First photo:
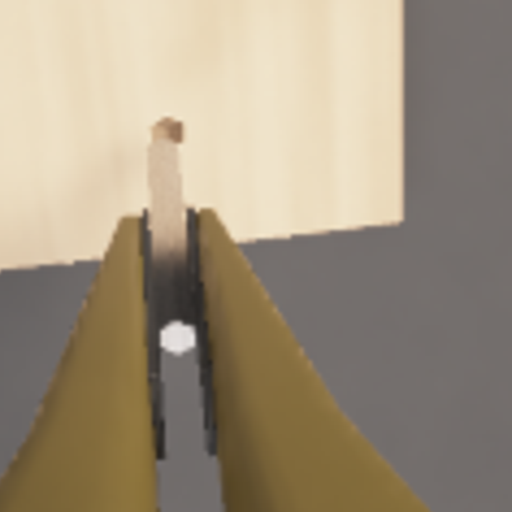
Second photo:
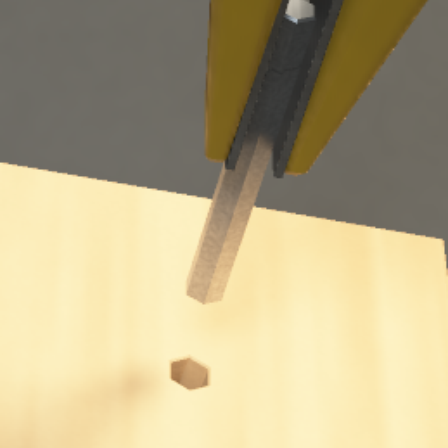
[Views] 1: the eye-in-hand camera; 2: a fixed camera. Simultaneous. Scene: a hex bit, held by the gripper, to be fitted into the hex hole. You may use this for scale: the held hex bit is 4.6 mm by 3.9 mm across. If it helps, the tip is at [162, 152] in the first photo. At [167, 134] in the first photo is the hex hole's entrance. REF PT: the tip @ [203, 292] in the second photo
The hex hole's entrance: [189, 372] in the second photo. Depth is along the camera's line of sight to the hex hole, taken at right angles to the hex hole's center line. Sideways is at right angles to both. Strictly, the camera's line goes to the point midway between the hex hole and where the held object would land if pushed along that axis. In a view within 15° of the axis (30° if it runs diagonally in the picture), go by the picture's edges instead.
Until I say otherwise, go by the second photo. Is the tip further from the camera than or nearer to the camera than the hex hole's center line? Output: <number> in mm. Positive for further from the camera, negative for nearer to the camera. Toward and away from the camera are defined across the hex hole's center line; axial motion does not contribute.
3
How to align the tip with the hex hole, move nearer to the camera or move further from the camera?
nearer
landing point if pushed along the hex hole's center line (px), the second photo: [180, 350]
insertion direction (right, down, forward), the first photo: [-0.09, -0.56, 0.82]
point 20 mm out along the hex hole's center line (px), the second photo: [239, 250]
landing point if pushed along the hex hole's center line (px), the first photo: [157, 113]
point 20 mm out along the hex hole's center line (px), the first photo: [180, 219]
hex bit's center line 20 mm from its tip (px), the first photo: [169, 237]
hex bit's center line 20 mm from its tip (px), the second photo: [248, 154]
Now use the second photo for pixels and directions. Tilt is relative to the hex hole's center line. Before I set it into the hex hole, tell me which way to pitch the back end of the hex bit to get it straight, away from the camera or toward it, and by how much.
Toward the camera by 3°
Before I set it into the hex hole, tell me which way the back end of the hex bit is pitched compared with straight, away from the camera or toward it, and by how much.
Away from the camera by 3°
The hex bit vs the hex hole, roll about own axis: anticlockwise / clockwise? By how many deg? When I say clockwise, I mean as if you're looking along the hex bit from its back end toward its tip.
clockwise, 2°
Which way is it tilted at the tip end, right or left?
right
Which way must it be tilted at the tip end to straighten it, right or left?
left
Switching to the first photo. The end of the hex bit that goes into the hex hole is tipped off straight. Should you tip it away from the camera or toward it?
toward
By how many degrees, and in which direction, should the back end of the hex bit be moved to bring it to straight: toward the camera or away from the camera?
3°, away from the camera
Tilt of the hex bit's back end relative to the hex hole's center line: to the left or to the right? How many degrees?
left, 2°
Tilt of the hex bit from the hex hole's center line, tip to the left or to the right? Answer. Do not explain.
right
